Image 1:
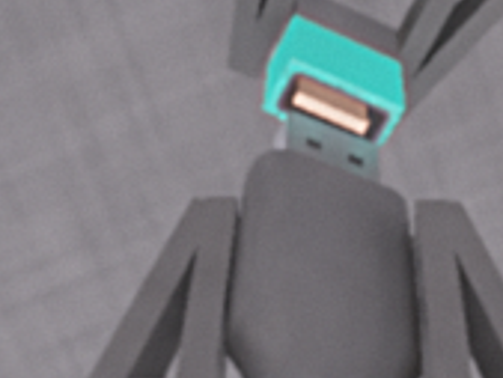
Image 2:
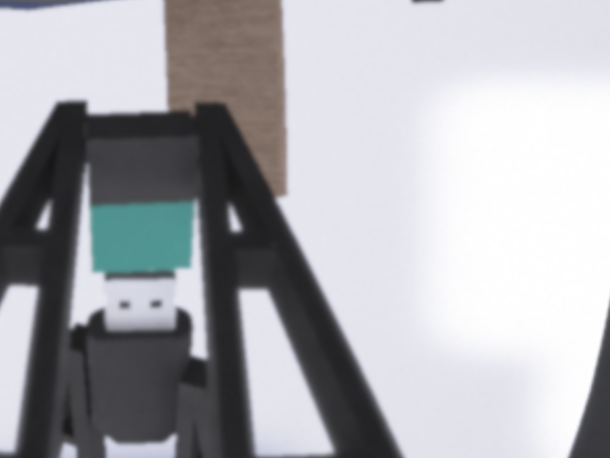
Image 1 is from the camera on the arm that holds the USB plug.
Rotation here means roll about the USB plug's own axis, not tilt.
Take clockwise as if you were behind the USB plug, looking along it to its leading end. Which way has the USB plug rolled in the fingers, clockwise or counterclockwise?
clockwise
